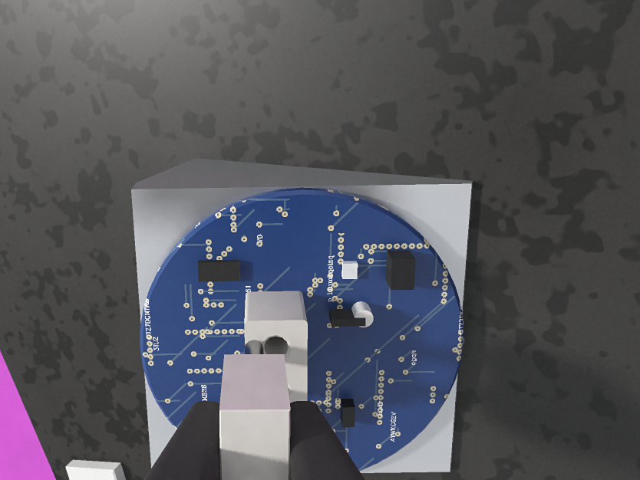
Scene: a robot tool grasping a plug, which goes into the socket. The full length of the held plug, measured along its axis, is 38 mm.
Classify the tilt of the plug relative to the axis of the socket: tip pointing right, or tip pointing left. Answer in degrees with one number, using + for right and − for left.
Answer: -1
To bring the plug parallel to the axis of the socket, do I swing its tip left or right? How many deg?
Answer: 1 degree right
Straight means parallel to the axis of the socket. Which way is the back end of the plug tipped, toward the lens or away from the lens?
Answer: Toward the lens
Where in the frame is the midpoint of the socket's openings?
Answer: (276,370)
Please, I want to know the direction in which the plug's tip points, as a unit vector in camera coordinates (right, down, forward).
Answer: [-0.01, -0.19, 0.98]
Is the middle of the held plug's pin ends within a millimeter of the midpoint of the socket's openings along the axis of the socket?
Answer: Yes
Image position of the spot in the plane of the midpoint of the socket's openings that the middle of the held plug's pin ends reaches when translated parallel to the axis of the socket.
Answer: (253,369)
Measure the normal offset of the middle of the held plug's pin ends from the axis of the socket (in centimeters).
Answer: 0.6
